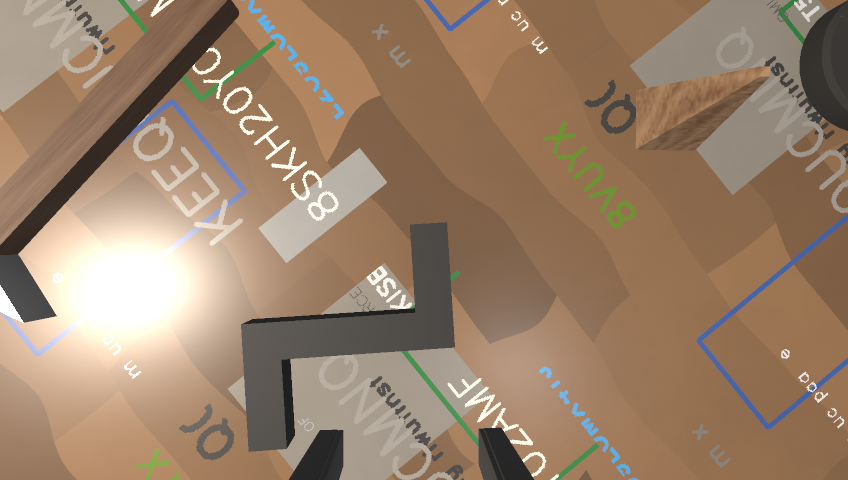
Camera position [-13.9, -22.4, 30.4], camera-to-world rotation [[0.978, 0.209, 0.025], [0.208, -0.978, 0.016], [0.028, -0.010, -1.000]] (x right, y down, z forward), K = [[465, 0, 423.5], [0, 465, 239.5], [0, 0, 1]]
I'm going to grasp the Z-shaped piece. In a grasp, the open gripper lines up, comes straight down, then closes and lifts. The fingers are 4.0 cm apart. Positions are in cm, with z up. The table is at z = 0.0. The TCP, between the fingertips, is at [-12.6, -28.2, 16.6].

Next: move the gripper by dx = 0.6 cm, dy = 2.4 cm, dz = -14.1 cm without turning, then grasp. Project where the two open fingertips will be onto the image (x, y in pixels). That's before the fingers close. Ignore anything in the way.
[396, 308] and [463, 307]

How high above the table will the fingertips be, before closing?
2.5 cm

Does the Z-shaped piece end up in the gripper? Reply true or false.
false
